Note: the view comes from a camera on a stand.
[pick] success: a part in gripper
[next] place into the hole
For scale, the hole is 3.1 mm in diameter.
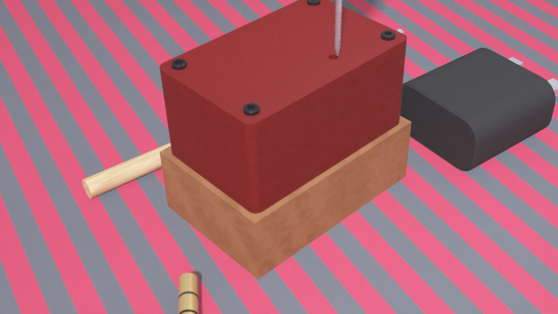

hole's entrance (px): (333, 57)
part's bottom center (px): (337, 55)
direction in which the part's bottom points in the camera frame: [0.02, 0.78, 0.63]

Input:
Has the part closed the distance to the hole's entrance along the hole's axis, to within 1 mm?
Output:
yes
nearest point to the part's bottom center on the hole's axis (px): (333, 56)
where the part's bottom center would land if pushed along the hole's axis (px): (337, 56)
